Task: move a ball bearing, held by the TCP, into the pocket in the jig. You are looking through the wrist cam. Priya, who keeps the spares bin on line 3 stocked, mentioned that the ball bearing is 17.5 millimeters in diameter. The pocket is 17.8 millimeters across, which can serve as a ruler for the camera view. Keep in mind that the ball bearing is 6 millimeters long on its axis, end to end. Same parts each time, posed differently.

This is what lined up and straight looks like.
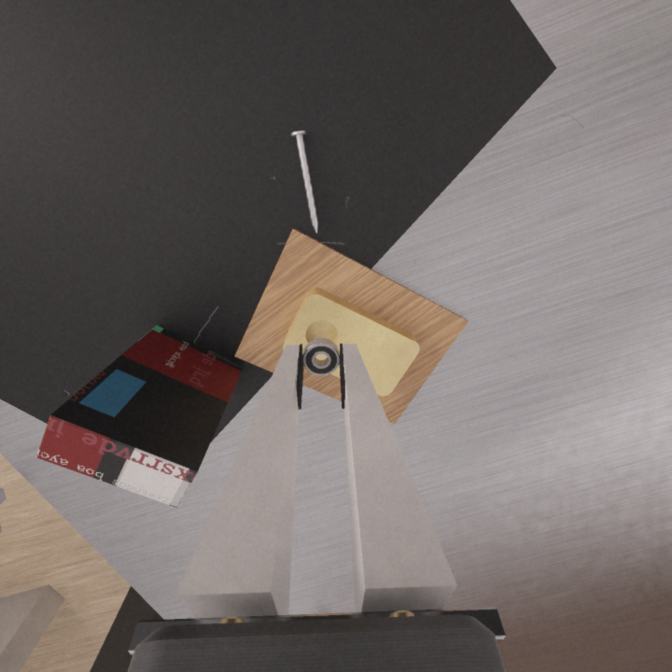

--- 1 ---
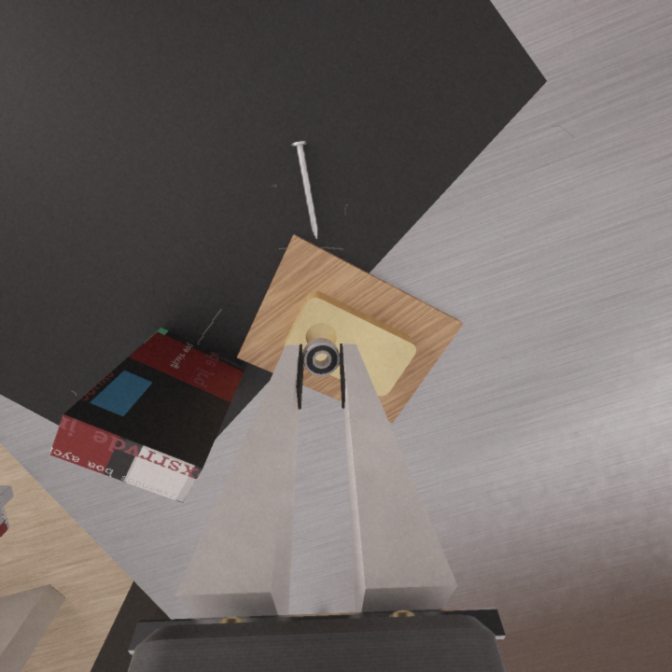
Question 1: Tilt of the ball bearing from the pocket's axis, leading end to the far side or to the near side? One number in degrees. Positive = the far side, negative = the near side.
+4
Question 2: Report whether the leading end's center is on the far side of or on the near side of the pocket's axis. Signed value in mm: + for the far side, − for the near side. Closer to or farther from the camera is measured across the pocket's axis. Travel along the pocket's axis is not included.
-3.5

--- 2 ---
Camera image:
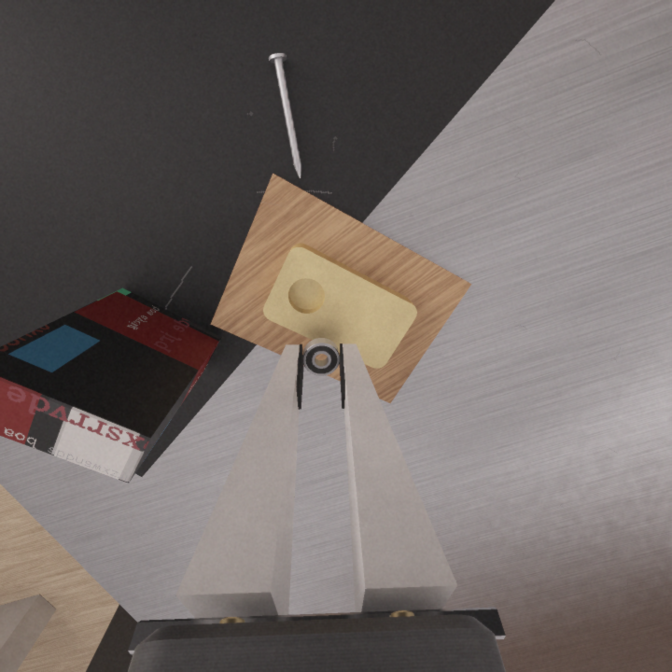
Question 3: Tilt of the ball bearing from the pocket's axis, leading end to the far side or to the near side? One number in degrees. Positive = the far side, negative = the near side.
0
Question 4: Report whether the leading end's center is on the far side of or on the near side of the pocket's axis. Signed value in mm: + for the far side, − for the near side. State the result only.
+25.6

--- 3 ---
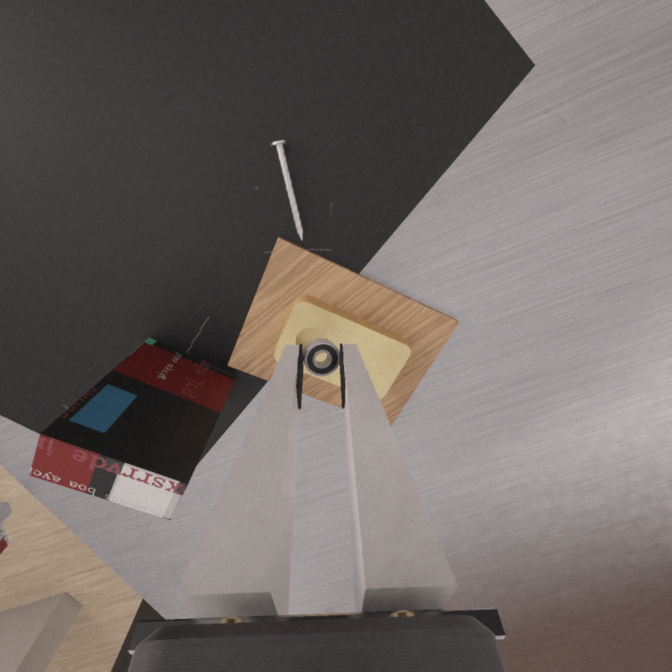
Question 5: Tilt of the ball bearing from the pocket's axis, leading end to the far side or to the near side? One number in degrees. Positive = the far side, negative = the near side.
+9
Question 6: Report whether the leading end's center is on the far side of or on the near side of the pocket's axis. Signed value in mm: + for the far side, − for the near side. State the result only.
-3.5

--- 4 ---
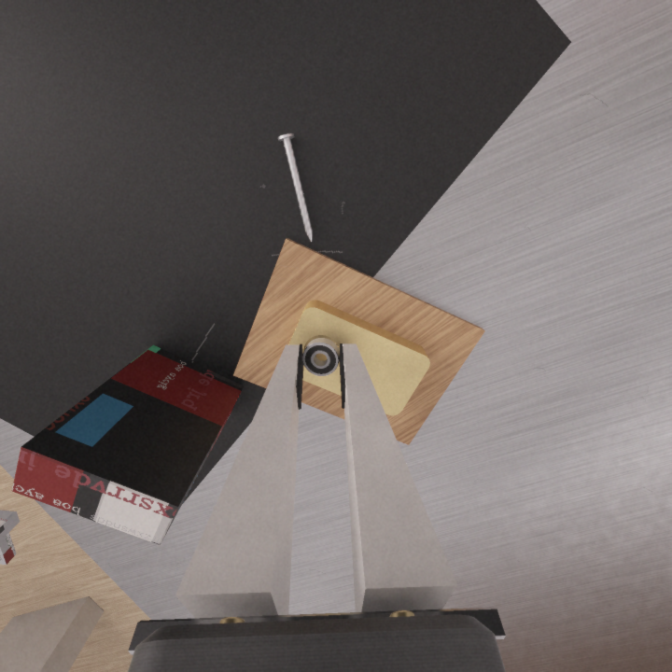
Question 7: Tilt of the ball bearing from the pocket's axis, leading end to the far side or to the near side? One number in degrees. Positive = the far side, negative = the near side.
+2
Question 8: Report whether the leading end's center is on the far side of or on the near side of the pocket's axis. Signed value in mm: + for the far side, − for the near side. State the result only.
-1.4
